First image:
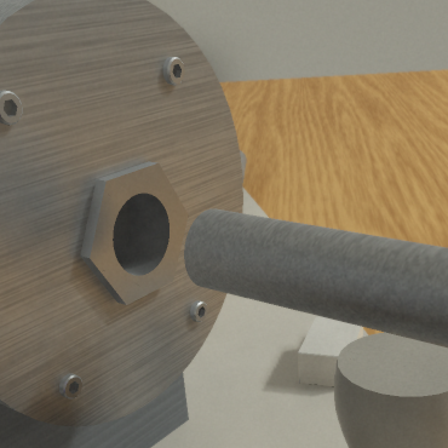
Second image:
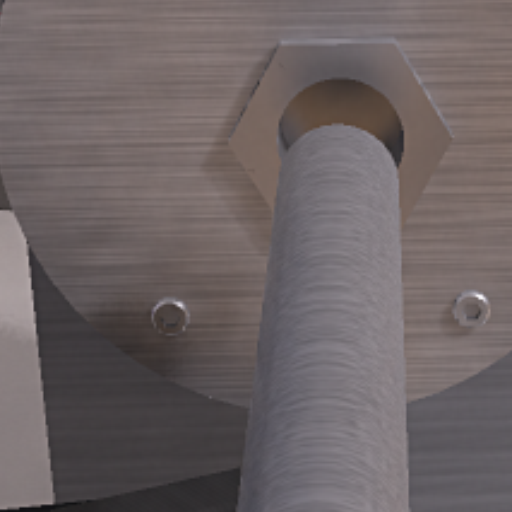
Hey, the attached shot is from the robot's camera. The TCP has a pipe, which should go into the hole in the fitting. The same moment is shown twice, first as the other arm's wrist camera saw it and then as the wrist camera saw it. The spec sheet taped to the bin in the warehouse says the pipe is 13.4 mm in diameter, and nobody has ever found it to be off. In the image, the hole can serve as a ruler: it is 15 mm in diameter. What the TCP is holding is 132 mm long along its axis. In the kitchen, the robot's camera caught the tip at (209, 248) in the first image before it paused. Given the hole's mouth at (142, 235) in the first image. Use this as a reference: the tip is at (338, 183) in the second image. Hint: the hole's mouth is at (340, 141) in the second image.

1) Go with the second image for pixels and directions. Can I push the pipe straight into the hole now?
Yes. It's lined up and straight, so push it straight in.
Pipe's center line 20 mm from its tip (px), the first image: (307, 268)
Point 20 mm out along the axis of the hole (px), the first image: (227, 252)
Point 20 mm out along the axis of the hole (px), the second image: (338, 195)
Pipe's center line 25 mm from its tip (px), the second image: (334, 261)
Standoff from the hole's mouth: 16.1 mm
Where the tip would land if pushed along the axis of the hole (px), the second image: (340, 140)
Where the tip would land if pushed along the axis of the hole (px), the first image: (142, 234)
